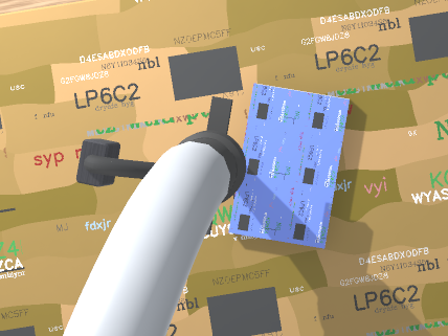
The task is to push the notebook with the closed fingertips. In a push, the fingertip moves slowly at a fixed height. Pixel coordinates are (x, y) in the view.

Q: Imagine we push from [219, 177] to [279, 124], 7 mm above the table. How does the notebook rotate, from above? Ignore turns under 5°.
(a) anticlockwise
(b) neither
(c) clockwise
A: c
